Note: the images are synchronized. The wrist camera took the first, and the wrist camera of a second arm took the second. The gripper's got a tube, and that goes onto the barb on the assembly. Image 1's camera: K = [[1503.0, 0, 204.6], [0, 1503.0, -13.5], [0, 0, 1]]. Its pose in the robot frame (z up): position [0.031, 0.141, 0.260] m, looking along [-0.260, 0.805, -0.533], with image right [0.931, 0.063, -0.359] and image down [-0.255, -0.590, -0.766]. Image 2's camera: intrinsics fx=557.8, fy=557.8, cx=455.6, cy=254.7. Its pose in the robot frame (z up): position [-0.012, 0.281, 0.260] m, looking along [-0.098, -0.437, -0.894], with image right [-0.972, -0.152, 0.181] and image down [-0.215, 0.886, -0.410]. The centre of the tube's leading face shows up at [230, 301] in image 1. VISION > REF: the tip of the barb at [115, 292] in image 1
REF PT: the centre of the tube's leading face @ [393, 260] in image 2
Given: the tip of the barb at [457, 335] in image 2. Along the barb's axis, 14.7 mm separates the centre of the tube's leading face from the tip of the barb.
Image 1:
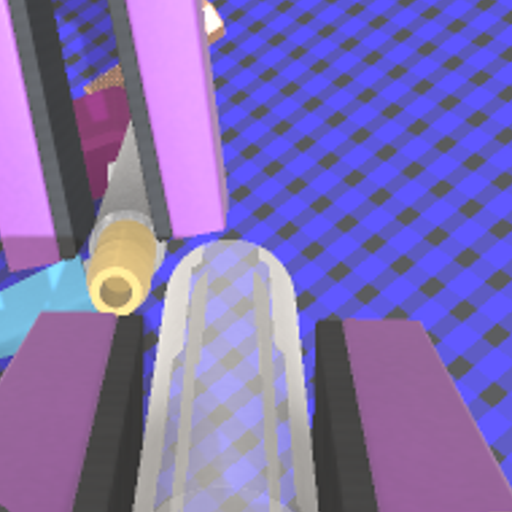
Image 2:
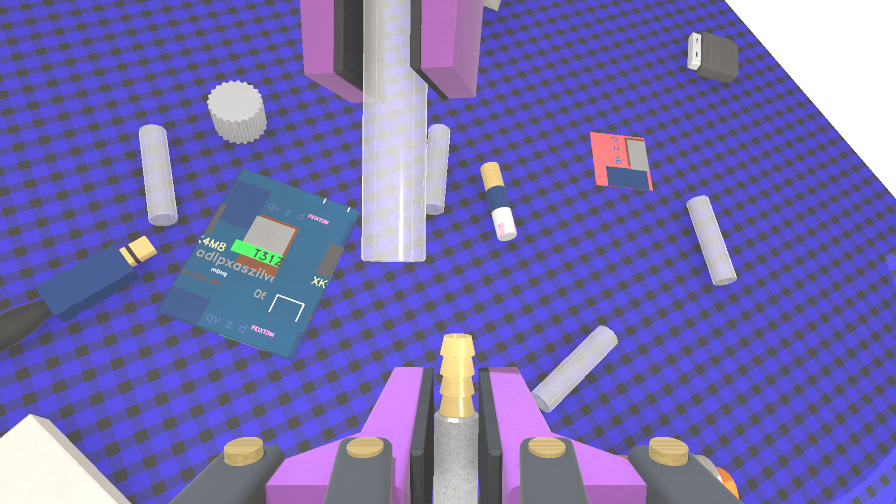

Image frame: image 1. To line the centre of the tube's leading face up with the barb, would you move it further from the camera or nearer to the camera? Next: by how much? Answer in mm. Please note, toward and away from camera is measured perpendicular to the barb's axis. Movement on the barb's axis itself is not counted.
further, 6 mm

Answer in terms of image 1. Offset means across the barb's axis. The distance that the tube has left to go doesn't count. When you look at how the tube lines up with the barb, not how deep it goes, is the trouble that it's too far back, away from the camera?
No

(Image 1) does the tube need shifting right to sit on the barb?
no

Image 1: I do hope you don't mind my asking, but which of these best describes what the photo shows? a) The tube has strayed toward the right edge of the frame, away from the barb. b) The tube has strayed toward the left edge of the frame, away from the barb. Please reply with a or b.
a

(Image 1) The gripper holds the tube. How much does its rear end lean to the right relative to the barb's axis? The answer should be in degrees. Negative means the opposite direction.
0.0
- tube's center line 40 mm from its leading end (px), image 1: [226, 497]
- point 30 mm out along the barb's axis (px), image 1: [86, 407]
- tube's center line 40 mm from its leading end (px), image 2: [395, 50]
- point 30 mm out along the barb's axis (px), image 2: [459, 182]
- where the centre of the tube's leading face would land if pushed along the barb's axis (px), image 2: [392, 336]
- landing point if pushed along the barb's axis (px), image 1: [231, 254]
